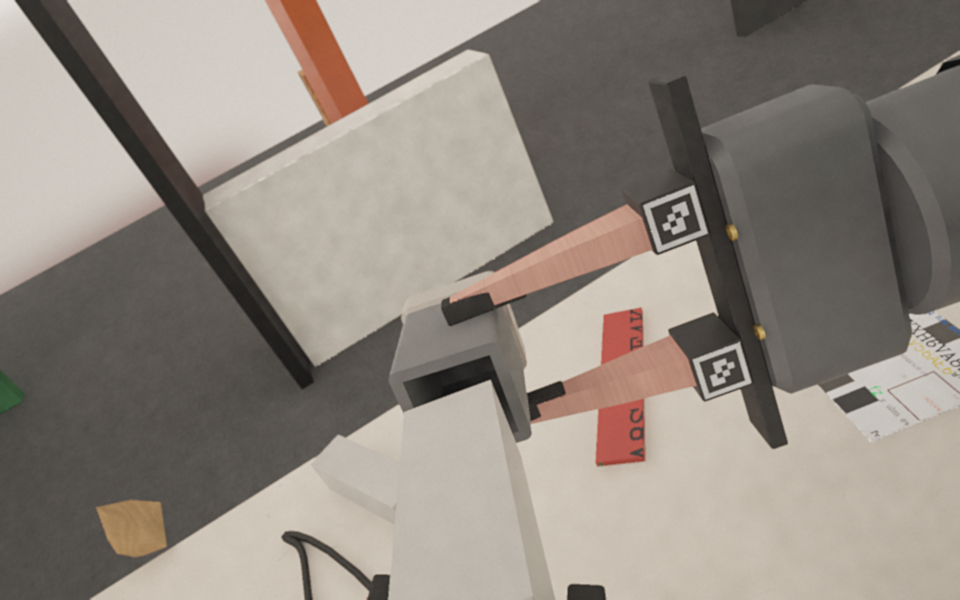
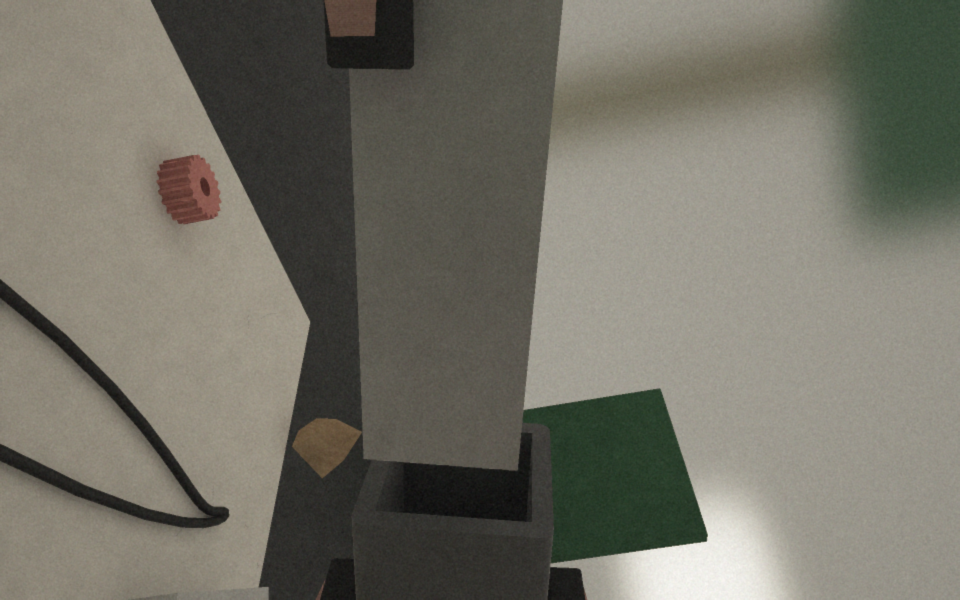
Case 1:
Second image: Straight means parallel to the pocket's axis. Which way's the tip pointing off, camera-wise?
Away from the camera.
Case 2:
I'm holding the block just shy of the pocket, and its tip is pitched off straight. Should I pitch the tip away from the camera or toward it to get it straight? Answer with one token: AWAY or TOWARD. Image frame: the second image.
TOWARD
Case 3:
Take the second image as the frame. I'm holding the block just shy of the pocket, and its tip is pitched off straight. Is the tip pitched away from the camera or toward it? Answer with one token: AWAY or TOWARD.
AWAY
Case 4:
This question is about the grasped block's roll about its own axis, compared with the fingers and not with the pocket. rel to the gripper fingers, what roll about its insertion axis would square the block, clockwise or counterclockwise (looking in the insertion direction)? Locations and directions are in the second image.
clockwise
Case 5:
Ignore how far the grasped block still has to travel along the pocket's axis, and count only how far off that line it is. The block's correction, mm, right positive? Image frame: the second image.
3 mm
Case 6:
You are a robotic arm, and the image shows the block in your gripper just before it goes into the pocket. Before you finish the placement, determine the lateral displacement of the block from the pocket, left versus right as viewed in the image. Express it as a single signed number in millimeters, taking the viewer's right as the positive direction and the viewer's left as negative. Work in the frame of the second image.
-3 mm
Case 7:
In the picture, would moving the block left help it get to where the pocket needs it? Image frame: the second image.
No
